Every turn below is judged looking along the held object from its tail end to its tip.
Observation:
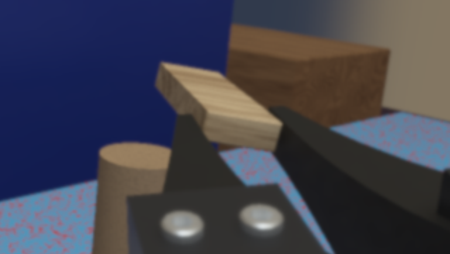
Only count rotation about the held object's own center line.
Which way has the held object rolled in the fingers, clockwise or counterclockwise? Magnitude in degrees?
15 deg clockwise
